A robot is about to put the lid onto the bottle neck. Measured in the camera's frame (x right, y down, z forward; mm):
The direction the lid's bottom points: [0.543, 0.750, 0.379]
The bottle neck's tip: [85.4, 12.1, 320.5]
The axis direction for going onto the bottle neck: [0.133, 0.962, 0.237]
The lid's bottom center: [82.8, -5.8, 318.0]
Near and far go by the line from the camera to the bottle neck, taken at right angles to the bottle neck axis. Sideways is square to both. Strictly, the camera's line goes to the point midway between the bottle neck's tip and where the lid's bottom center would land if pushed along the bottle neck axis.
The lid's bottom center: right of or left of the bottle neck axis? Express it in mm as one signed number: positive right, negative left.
-0.6
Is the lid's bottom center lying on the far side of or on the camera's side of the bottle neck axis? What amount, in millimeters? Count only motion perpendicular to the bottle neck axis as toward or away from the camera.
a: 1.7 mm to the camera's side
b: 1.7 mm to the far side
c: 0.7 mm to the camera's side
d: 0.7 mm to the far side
b
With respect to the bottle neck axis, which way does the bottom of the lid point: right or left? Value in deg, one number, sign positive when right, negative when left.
22.0
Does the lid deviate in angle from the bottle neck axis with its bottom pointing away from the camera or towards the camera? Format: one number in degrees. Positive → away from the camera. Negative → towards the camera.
17.7
